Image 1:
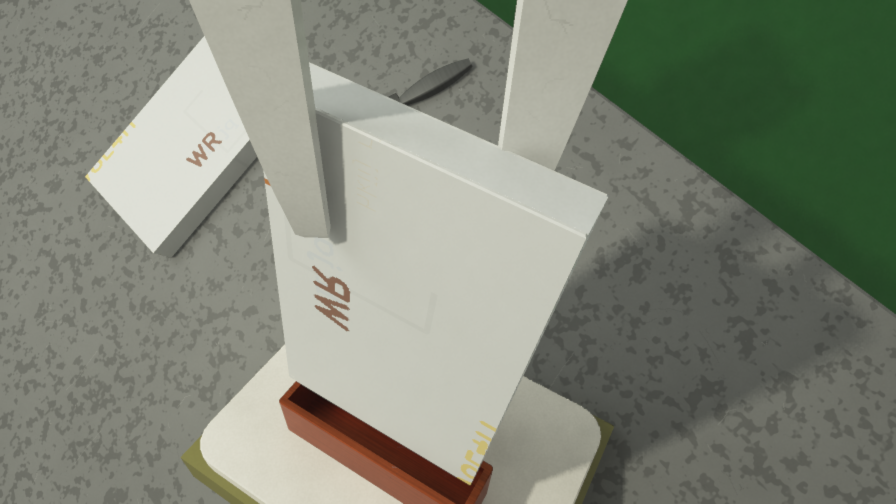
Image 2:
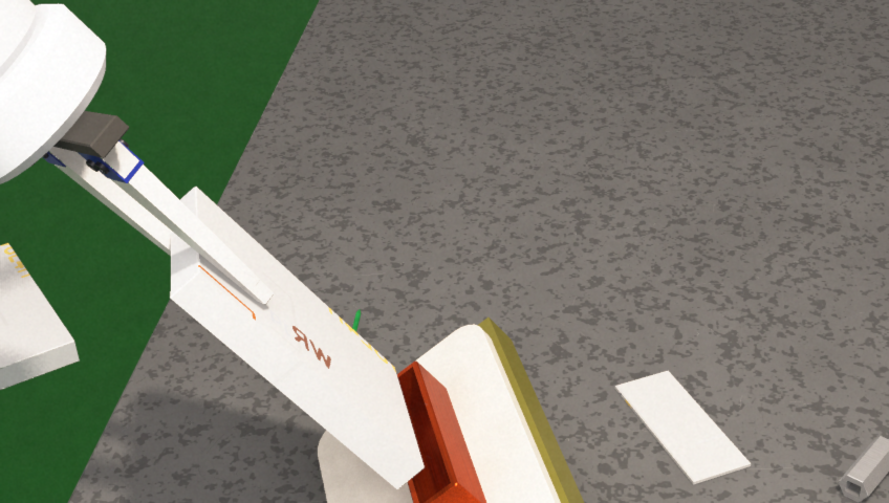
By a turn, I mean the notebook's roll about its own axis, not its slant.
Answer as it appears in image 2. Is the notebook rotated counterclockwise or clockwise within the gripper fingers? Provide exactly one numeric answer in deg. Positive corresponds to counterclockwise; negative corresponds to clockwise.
-28
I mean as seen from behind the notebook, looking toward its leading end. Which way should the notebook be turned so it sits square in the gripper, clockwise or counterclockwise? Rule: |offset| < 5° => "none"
counterclockwise
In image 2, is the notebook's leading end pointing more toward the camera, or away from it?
away
